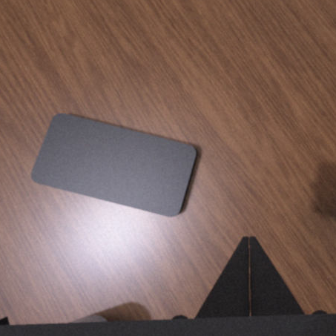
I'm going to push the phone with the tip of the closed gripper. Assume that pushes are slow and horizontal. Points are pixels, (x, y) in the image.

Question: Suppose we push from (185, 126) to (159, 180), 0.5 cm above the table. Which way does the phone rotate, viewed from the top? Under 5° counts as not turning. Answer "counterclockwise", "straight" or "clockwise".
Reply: clockwise
